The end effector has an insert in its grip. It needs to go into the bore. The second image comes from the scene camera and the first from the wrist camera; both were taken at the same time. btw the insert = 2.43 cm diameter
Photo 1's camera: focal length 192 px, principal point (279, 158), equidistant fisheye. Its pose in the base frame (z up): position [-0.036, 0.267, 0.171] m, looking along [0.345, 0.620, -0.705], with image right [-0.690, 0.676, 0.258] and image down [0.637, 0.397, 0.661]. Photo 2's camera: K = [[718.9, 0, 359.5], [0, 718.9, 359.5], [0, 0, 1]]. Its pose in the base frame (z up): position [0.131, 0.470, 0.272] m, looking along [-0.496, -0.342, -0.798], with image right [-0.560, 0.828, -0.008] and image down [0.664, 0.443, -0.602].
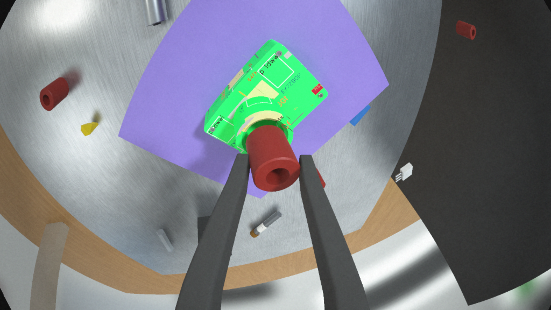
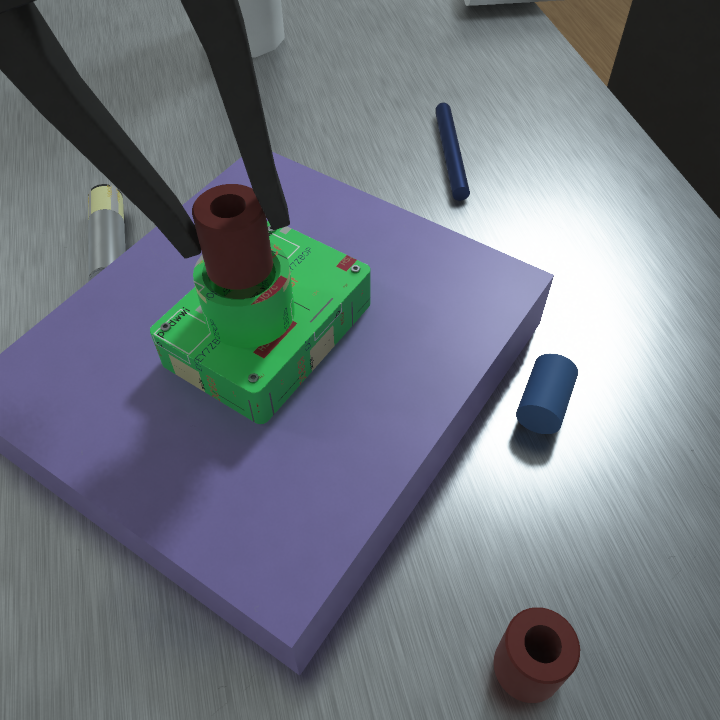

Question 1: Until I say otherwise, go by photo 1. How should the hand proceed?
It's lined up and straight, so slide it straight in.
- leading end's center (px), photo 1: (266, 142)
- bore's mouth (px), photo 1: (265, 139)
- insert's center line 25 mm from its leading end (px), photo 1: (276, 172)
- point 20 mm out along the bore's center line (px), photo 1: (273, 161)
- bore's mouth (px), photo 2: (241, 270)
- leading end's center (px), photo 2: (239, 265)
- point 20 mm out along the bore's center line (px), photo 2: (233, 229)
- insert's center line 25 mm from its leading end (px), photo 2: (229, 212)
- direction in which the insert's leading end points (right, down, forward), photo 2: [0.01, 0.60, 0.80]
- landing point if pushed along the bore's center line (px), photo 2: (240, 270)
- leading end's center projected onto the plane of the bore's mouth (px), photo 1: (265, 139)
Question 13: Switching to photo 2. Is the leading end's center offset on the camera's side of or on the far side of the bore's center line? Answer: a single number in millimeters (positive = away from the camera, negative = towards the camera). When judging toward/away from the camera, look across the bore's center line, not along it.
-0.2
